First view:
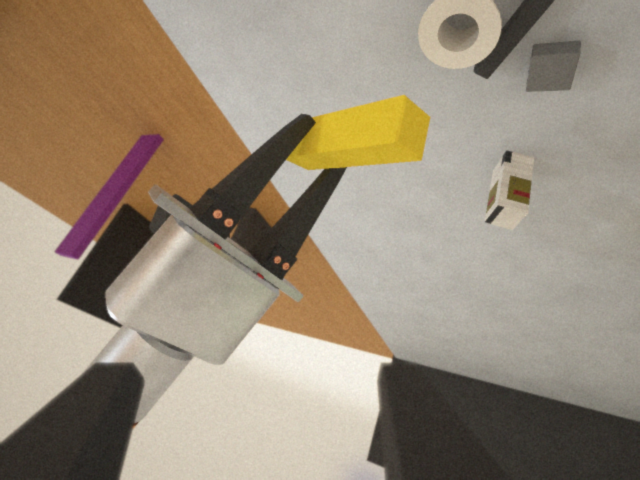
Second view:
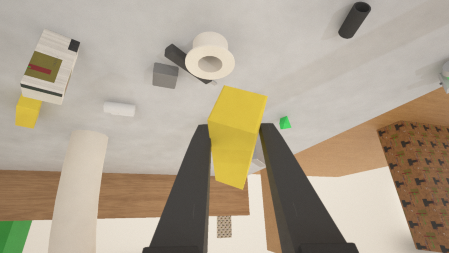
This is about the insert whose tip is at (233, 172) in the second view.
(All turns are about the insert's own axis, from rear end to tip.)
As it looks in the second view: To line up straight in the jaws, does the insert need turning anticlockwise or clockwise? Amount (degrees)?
Anticlockwise, 21 degrees
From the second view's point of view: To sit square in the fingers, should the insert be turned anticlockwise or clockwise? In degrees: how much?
Anticlockwise, 21 degrees
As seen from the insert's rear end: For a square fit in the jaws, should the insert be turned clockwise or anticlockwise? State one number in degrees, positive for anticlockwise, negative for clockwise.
21
